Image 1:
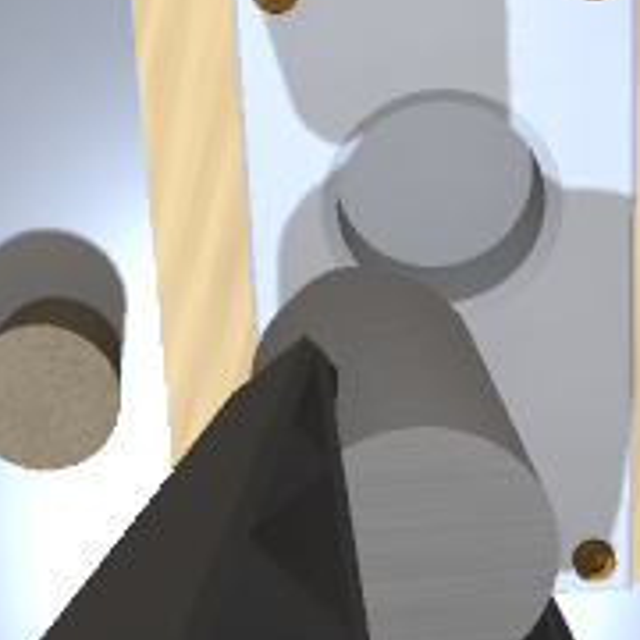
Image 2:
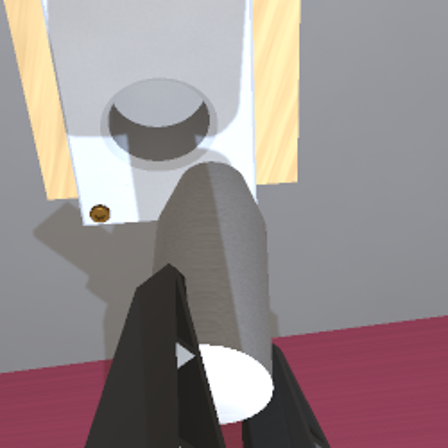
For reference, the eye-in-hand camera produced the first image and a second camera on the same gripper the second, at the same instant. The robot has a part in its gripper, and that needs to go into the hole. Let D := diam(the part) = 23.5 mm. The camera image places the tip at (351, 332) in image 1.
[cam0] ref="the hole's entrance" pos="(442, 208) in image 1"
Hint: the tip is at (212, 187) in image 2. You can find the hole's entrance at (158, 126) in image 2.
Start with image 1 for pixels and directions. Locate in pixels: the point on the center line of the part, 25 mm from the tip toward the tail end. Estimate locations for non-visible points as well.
(377, 421)
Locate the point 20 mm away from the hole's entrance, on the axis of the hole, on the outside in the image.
(453, 257)
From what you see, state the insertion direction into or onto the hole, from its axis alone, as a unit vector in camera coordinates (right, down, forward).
[-0.04, -0.32, 0.95]
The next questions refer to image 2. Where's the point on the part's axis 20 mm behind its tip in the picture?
(210, 250)
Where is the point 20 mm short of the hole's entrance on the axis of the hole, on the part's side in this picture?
(160, 177)
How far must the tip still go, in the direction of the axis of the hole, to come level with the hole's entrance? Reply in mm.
30.4 mm
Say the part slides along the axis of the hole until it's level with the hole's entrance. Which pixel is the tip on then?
(204, 108)
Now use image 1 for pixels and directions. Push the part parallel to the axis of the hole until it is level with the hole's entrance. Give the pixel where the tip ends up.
(348, 249)
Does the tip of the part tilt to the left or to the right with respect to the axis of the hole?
left
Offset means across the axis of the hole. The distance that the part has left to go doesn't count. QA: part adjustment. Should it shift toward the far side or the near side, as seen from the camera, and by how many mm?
Near side, 3.7 mm
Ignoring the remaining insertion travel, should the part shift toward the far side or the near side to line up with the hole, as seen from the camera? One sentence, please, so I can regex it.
It should shift toward the near side.
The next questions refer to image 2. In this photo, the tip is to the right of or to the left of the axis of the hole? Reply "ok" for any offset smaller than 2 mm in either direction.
right
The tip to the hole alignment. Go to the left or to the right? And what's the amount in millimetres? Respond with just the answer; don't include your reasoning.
12.0 mm left
